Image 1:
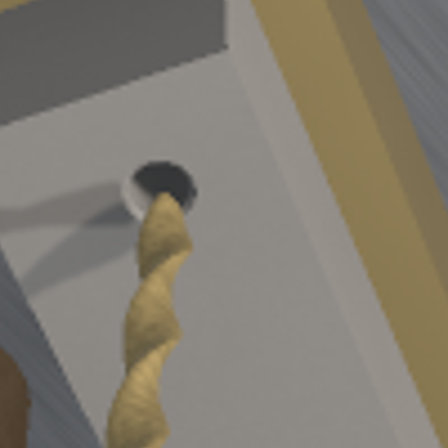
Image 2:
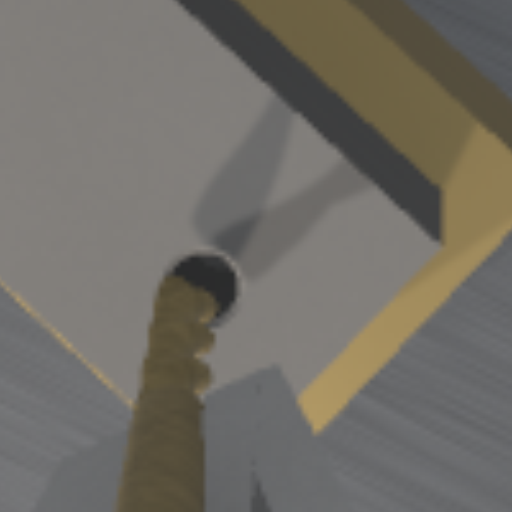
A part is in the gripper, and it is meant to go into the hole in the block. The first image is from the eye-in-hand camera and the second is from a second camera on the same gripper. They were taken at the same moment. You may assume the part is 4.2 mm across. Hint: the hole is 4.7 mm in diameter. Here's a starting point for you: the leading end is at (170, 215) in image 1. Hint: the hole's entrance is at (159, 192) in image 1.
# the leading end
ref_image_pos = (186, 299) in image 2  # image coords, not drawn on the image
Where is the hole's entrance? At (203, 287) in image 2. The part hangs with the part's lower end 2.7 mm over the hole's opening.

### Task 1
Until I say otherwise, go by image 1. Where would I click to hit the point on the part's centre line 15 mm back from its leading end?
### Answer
(152, 336)
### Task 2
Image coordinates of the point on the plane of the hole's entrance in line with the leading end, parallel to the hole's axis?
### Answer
(170, 195)
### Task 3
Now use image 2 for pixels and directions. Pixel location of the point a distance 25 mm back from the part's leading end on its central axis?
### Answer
(176, 381)
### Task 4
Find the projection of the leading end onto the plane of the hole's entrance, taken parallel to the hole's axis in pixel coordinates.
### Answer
(190, 289)
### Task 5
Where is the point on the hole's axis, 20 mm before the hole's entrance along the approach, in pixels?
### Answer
(173, 365)
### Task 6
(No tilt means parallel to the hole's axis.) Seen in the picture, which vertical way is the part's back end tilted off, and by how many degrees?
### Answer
Up, 3°
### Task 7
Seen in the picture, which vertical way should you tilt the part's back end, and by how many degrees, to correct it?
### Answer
Down, 3°
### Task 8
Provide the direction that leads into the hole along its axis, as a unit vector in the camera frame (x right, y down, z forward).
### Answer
[0.09, -0.05, 0.99]
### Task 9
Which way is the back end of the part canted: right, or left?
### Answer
It's canted right.
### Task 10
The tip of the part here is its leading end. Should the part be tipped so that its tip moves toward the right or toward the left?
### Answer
Its tip should move toward the right.
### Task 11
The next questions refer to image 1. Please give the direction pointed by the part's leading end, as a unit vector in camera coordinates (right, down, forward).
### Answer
[0.10, -0.47, 0.88]
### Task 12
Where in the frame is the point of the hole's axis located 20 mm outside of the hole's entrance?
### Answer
(158, 352)
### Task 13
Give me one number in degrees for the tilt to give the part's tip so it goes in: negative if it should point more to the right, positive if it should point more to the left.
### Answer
+5°
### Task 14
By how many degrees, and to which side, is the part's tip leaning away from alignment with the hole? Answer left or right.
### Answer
5 degrees, right
